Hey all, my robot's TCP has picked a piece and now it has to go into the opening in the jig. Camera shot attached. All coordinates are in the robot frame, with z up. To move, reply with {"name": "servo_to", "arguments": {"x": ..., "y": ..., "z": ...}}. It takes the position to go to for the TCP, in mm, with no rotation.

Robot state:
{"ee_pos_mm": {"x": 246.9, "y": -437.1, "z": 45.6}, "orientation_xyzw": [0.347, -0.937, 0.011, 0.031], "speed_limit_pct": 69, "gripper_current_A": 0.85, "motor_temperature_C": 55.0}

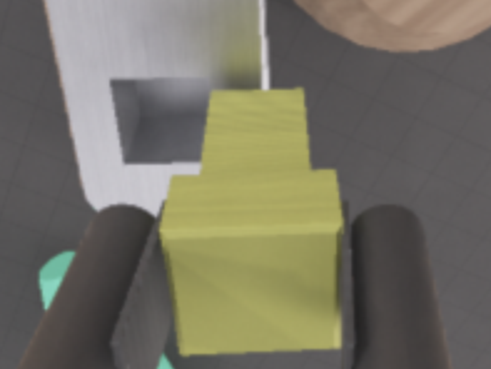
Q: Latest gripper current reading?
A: 0.85 A
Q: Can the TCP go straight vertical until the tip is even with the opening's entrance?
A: {"name": "servo_to", "arguments": {"x": 246.9, "y": -437.1, "z": 40.7}}
